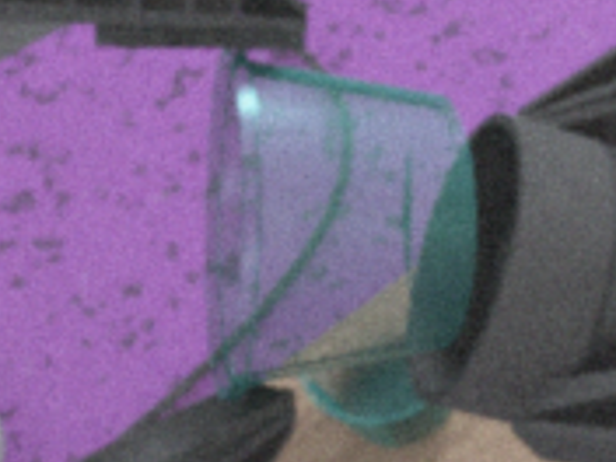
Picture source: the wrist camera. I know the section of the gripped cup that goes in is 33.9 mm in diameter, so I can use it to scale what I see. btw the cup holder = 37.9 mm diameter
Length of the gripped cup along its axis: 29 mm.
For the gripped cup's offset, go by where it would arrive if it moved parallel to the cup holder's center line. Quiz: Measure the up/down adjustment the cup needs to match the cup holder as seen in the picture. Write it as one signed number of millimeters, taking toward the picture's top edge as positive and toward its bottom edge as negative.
-3.7 mm

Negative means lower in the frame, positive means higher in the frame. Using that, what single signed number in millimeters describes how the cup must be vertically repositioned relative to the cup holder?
-3.7 mm

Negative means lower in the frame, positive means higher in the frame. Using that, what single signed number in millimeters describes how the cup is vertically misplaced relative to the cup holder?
+3.7 mm

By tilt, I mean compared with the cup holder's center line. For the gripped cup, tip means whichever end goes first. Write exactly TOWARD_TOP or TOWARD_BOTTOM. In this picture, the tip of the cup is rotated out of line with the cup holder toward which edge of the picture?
TOWARD_TOP

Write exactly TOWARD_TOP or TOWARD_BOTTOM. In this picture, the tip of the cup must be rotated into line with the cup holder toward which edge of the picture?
TOWARD_BOTTOM
